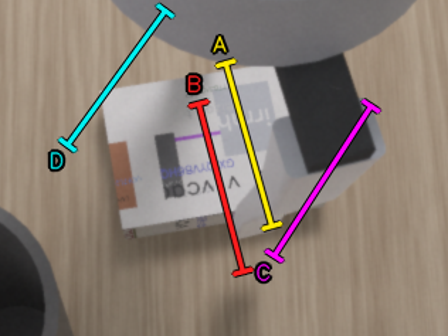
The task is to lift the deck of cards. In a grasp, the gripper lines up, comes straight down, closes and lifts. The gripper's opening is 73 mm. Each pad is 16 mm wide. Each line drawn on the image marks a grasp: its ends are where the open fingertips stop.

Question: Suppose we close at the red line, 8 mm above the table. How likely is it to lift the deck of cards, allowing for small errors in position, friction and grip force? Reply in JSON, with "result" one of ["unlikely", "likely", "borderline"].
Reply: {"result": "unlikely"}
